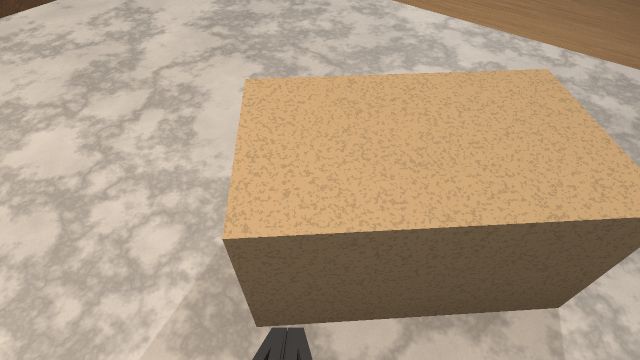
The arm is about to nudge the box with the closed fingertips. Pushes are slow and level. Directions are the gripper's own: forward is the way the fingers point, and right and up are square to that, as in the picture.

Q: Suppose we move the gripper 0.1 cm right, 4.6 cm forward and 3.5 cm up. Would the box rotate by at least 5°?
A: Yes

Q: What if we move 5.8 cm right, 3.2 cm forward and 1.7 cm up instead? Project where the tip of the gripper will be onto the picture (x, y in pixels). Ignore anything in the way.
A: [437, 249]

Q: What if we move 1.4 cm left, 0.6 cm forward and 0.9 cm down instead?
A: [250, 352]

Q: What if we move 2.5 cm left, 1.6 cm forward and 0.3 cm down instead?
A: [223, 319]
